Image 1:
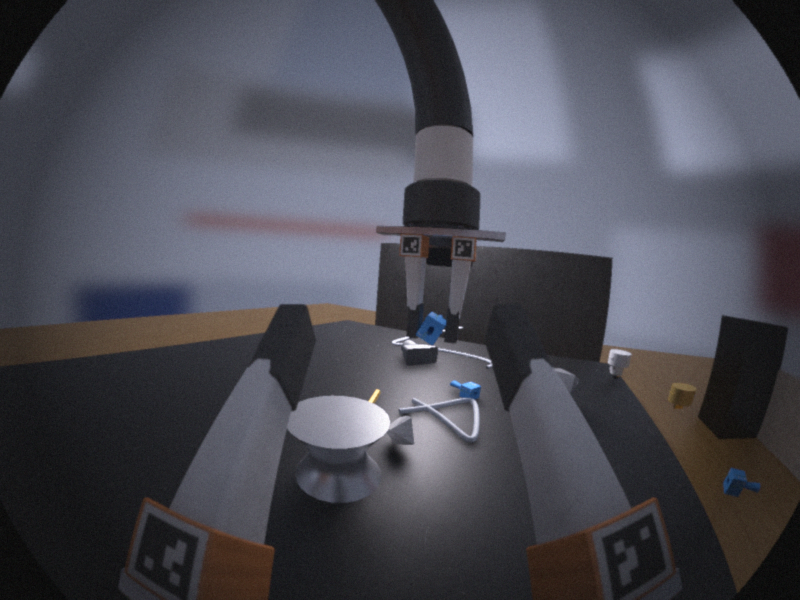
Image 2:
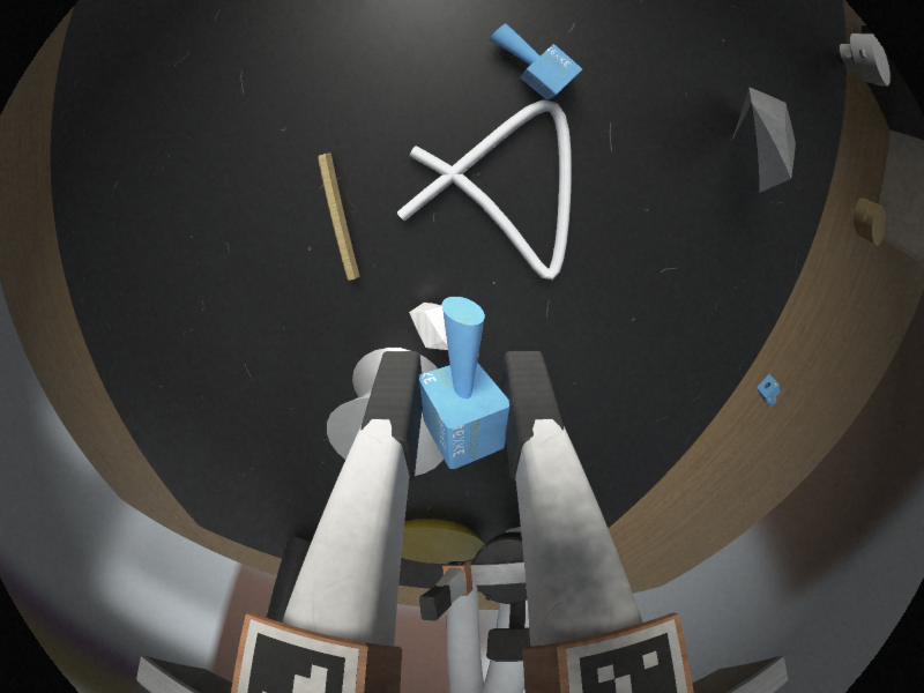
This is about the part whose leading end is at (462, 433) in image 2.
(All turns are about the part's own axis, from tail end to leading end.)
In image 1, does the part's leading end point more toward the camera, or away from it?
toward
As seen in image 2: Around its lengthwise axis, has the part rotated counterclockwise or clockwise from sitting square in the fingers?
counterclockwise
